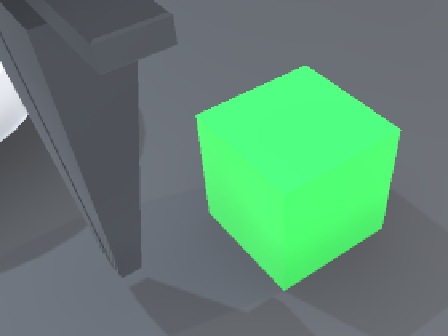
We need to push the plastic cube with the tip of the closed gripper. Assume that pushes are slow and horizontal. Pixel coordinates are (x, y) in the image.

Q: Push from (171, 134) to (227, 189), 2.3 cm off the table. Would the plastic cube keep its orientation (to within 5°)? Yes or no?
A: No
